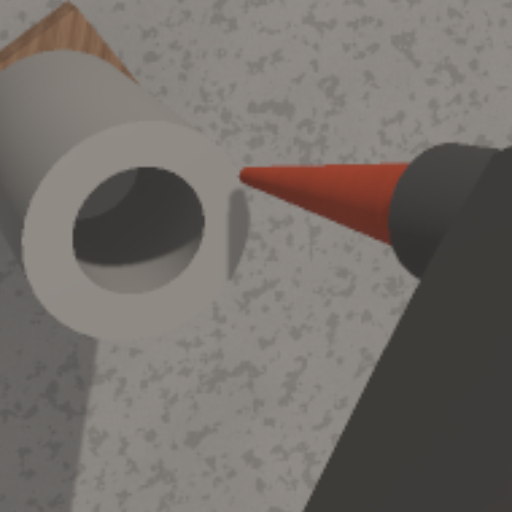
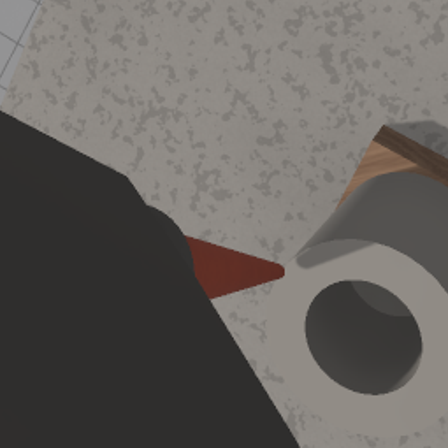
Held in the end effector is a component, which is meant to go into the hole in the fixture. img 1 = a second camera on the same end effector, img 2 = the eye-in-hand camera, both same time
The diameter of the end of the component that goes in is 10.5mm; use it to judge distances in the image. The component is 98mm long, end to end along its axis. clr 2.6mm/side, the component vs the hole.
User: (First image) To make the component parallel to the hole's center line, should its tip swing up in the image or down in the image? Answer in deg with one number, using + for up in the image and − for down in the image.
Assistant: +4
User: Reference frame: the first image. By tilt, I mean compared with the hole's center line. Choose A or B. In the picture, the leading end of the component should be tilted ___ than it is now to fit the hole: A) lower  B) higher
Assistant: B
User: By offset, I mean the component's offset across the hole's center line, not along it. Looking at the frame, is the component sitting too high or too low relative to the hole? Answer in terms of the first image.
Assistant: Too high
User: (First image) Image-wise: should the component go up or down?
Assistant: Down
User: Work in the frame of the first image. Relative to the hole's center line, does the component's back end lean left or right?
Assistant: right
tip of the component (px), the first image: [246, 175]
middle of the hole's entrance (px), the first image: [139, 230]
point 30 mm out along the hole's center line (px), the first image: [196, 296]
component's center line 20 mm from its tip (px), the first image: [334, 191]
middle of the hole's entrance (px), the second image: [362, 336]
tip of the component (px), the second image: [278, 271]
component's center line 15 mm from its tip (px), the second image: [234, 270]
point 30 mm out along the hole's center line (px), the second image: [326, 411]
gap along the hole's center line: 2.9 mm
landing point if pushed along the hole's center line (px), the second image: [282, 266]
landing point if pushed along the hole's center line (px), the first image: [240, 170]
